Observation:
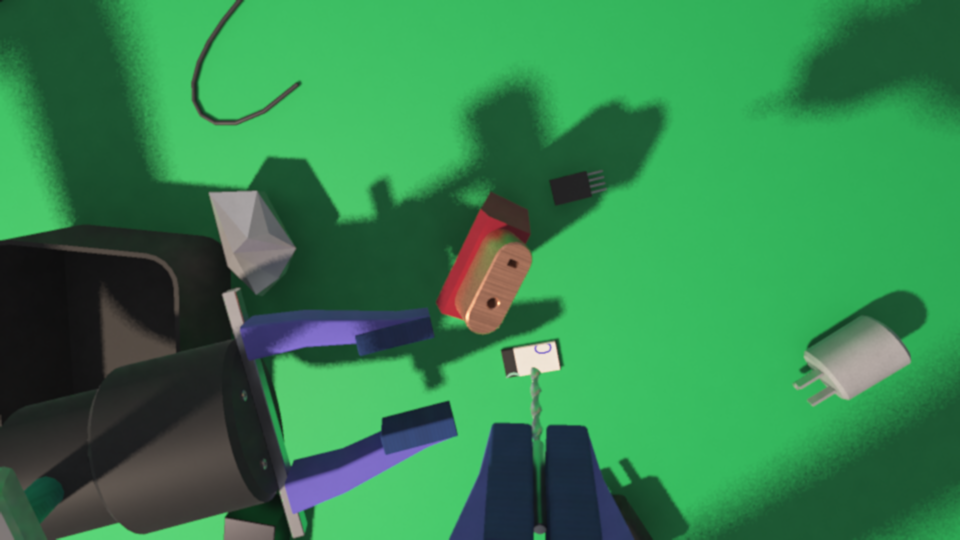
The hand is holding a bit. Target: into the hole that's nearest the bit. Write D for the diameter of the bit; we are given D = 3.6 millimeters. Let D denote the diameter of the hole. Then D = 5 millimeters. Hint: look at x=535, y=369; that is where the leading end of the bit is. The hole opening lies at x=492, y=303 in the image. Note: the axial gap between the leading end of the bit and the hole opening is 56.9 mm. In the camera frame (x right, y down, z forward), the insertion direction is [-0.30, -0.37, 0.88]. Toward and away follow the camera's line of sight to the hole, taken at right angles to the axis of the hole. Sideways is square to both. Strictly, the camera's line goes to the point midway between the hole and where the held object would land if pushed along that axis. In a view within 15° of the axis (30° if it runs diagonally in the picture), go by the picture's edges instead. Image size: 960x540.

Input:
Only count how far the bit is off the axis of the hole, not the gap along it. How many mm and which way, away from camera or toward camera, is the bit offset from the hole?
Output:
5 mm toward the camera.
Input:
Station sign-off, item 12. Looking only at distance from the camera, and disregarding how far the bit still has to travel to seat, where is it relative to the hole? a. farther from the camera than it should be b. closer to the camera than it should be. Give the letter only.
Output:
b
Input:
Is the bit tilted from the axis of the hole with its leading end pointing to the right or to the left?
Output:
Right
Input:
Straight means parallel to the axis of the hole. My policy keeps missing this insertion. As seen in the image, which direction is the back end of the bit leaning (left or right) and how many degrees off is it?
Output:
Left, 20 degrees
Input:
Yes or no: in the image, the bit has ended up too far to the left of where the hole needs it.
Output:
Yes
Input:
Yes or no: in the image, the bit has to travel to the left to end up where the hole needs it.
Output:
No
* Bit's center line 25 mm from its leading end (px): x=537, y=420
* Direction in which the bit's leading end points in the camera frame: [0.08, -0.44, 0.90]
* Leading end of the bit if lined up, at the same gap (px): x=548, y=376
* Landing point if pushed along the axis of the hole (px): x=481, y=297
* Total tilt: 22°
